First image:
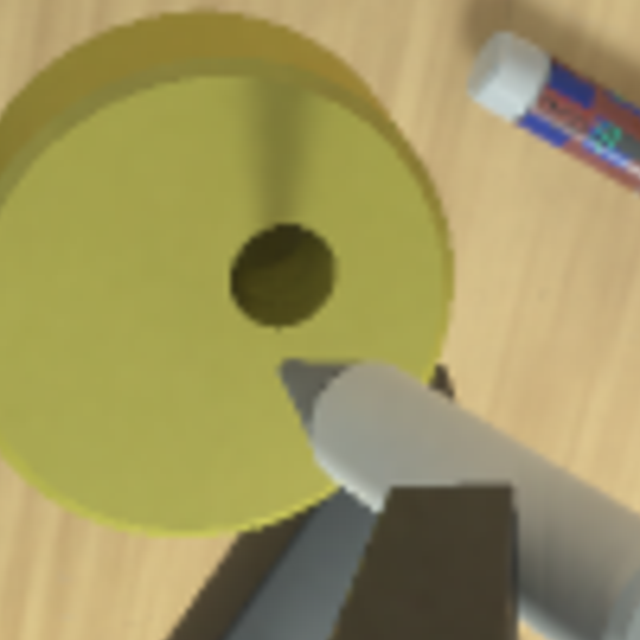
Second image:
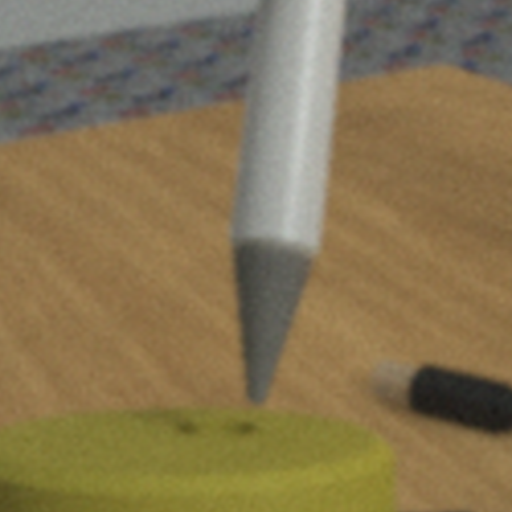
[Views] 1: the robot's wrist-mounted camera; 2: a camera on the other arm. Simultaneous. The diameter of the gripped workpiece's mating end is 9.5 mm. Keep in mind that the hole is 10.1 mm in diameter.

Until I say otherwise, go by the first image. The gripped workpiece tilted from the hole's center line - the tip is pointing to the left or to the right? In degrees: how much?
left, 15°
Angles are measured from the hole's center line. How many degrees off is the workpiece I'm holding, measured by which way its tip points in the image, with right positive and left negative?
-15°
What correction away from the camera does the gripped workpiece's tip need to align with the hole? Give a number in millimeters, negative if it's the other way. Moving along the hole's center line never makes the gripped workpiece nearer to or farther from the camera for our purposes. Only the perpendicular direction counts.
-7.2
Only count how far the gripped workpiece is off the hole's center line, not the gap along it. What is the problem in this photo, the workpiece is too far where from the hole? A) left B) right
A
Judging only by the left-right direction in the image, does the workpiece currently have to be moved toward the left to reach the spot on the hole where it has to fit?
No
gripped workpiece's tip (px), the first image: (288, 369)
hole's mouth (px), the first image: (283, 276)
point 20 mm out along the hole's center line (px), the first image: (317, 357)
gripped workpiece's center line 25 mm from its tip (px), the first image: (404, 448)
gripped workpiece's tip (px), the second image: (255, 403)
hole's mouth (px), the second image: (215, 428)
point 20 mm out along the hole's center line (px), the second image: (213, 251)
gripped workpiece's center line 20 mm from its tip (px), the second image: (276, 225)
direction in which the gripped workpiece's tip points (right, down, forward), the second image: [-0.14, 0.93, -0.33]
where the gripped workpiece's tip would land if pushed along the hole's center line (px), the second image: (256, 437)
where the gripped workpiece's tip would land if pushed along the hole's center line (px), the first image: (282, 354)
